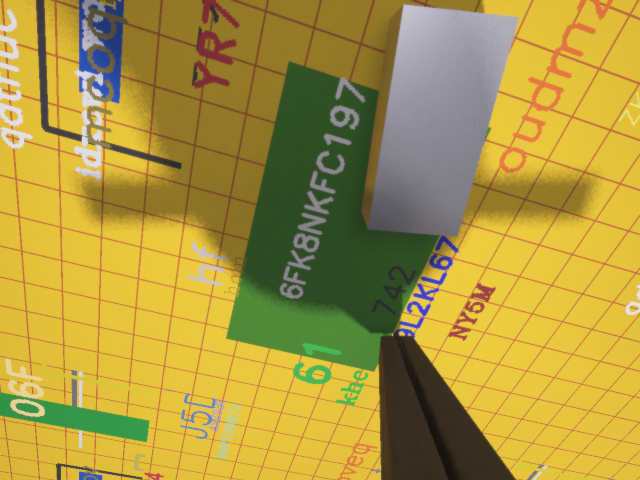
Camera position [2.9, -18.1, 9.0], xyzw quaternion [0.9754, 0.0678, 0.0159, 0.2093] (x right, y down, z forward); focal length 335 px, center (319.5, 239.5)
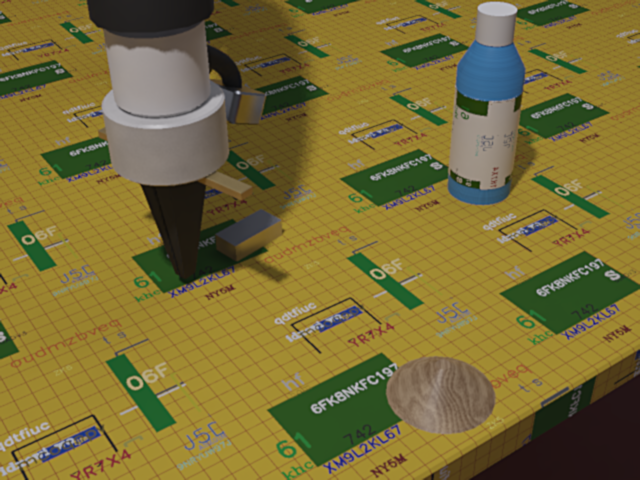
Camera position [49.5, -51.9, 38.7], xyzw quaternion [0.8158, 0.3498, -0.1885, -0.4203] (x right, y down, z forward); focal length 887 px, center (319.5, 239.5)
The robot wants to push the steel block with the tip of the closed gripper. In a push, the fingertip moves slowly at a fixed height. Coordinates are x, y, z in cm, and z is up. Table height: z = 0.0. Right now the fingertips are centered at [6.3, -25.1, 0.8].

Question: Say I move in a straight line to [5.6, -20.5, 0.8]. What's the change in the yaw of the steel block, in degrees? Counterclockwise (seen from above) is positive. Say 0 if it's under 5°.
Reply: 0
